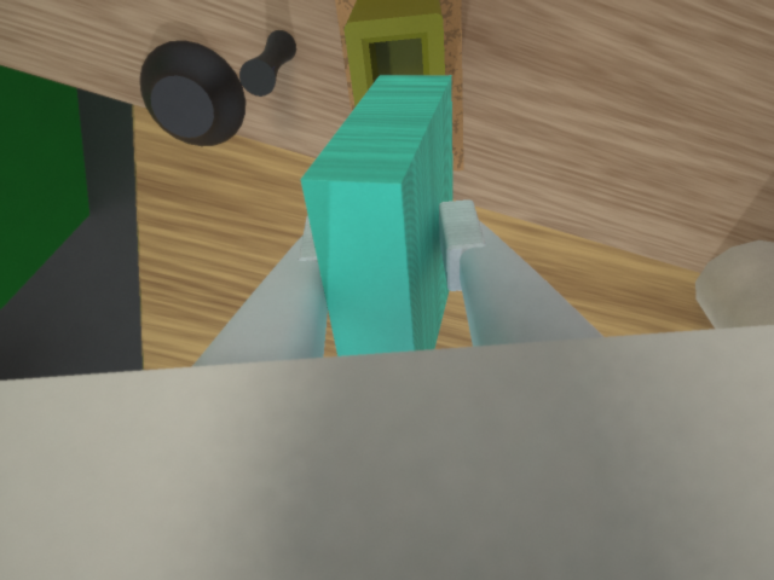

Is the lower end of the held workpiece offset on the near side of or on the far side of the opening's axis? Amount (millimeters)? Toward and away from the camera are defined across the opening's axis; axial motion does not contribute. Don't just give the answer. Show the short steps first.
Leading end at (420, 184), opening at (402, 125)
Gap along the axis ≈ 59.9 mm
Pushed straight in, it lands at (419, 103)
Its miss has a component of 22.5 px to the near side
Scale that way ≈ 2.86 px/mm
Offset = 22.5 / 2.86 = 7.9 mm
Answer: near side, 7.9 mm
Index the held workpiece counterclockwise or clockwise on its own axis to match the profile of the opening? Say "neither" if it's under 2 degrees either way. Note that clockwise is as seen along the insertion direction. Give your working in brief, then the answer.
Across its leading end, its midline runs from (389, 183) to (453, 186)
Matched to the opening, that would run from (389, 184) to (453, 185)
So it's rolled about 1° clockwise
Answer: neither
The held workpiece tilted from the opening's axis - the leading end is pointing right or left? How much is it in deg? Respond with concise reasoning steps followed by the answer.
Leading end at (420, 184)
30 mm back along its center line: (392, 253)
If it were straight, that would be at (422, 251)
The difference has a component of 29.2 px left
At about 4.76 px/mm, that's 29.2 / 4.76 = 6.1 mm
Its tail end leans asin(6.1 / 30) = 12° that way, so its leading end points right
Answer: right, 12 degrees
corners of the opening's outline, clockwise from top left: (368, 44), (421, 39), (430, 194), (385, 197)
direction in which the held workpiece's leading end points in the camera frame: [0.24, -0.63, 0.74]
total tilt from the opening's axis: 12 degrees
